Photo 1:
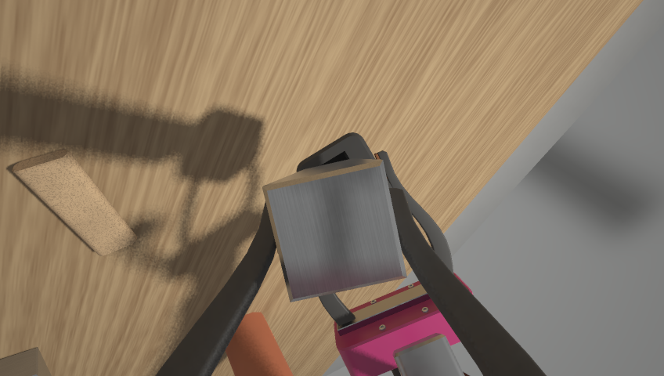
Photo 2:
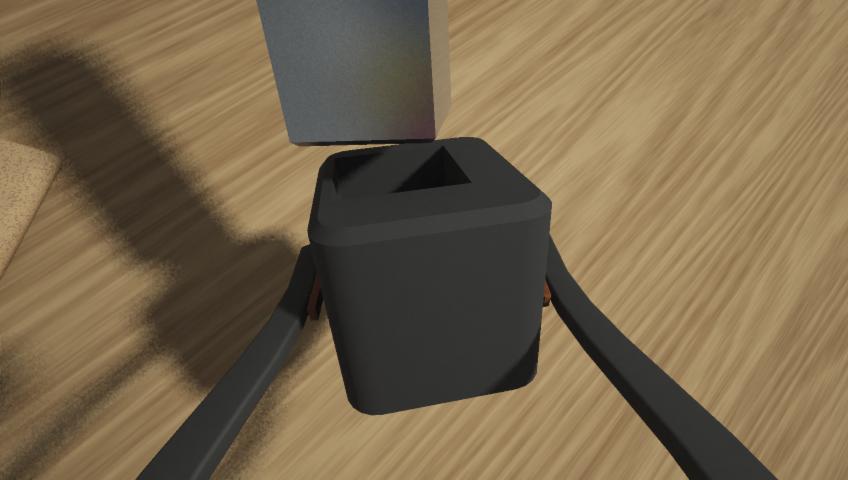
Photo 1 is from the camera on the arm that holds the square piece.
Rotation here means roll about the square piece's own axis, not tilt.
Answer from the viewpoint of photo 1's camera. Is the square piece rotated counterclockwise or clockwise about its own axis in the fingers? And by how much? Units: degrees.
9.7° counterclockwise
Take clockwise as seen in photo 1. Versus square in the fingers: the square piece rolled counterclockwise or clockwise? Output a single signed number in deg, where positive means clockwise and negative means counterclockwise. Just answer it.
-9.7
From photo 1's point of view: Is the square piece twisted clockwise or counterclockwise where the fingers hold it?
counterclockwise
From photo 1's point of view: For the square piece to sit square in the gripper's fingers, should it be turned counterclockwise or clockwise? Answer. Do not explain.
clockwise
